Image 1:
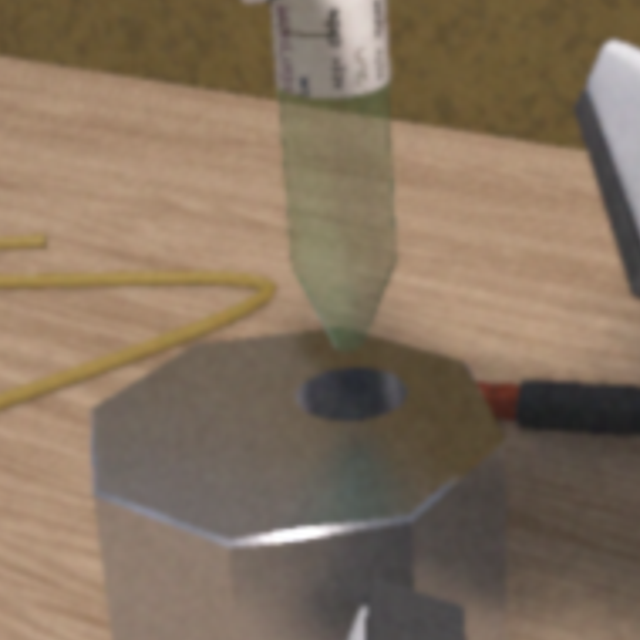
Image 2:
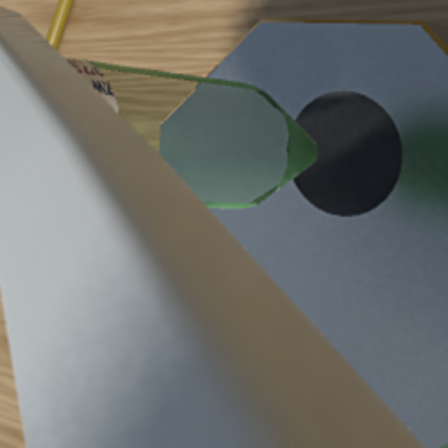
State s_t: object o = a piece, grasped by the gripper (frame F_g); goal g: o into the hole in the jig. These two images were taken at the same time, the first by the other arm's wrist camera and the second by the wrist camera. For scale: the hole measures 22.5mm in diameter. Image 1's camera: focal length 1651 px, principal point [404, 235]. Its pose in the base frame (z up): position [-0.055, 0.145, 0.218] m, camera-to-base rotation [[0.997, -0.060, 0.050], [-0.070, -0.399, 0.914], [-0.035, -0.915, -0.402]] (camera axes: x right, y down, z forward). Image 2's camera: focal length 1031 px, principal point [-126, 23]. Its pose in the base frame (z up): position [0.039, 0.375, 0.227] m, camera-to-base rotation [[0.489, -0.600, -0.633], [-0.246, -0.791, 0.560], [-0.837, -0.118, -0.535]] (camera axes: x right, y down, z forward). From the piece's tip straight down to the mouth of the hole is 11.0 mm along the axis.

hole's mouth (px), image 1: [351, 393]
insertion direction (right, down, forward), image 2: [0.84, 0.12, 0.53]
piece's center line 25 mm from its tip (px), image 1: [342, 231]
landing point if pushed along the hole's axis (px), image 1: [351, 394]
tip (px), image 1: [348, 346]
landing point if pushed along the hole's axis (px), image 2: [342, 154]
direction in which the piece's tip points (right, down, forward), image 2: [0.84, 0.12, 0.53]
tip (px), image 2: [304, 151]
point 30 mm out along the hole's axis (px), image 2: [233, 143]
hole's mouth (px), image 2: [341, 153]
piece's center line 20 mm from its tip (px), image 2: [229, 144]
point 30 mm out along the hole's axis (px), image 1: [344, 259]
